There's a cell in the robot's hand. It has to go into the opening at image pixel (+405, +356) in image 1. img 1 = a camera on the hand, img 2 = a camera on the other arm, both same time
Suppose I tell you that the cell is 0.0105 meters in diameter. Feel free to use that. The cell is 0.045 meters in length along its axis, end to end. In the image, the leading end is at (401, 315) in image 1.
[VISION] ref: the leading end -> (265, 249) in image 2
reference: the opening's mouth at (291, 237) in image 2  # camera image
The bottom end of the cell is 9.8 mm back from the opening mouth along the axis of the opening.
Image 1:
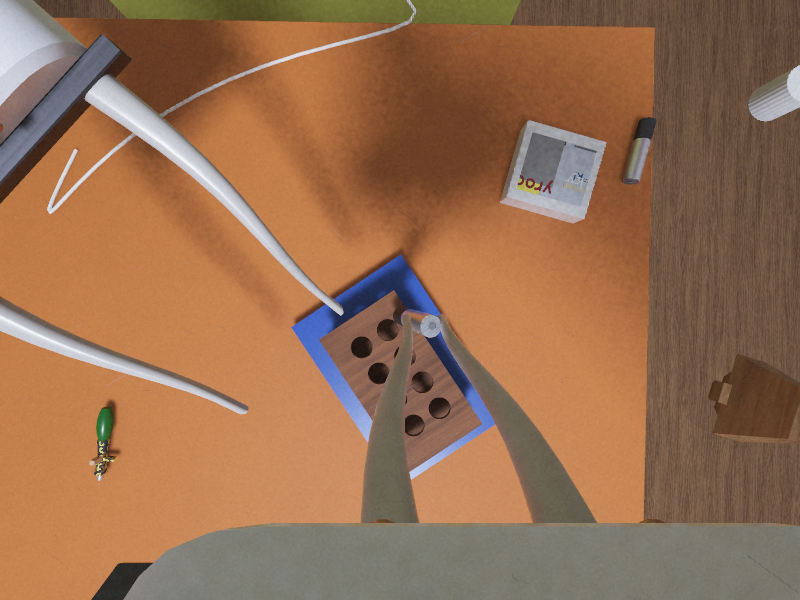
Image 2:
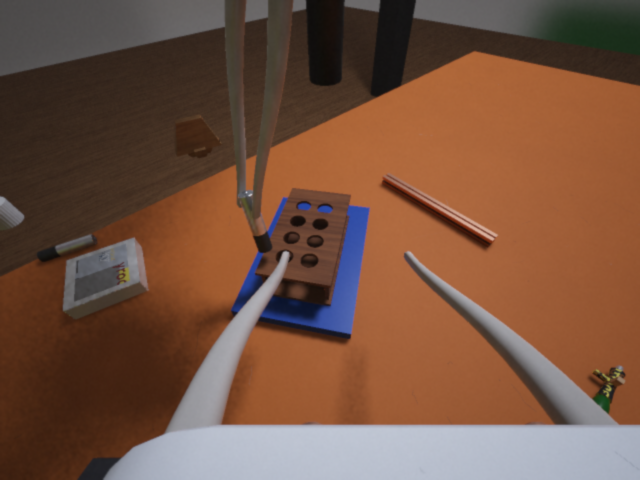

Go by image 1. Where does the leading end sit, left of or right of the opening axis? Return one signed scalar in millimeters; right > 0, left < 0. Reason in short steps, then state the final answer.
Leading end at (401, 315), opening at (405, 356)
Gap along the axis ≈ 9.8 mm
Pushed straight in, it lands at (400, 314)
Its miss has a component of 4.2 px left
Scale that way ≈ 1.64 px/mm
Offset = 4.2 / 1.64 = 2.6 mm
Answer: -2.6
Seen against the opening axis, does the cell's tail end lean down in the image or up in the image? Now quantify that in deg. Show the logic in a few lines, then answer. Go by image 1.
Leading end at (401, 315)
30 mm back along its center line: (420, 322)
If it were straight, that would be at (403, 318)
The difference has a component of 3.6 px down in the image
At about 2.02 px/mm, that's 3.6 / 2.02 = 1.8 mm
Its tail end leans asin(1.8 / 30) = 3° that way, so its leading end points up in the image
Answer: down, 3°
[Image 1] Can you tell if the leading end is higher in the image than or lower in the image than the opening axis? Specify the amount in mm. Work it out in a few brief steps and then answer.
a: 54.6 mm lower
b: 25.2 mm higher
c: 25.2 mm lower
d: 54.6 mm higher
Leading end at (401, 315), opening at (405, 356)
Gap along the axis ≈ 9.8 mm
Pushed straight in, it lands at (400, 314)
Its miss has a component of 41.4 px up in the image
Scale that way ≈ 1.64 px/mm
Offset = 41.4 / 1.64 = 25.2 mm
Answer: b
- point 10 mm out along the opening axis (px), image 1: (405, 359)
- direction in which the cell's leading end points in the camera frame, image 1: [-0.29, -0.07, 0.96]
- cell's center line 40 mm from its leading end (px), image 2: (247, 199)
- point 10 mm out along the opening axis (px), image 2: (290, 228)
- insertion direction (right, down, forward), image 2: [0.03, 0.66, 0.75]
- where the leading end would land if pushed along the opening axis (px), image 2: (267, 257)
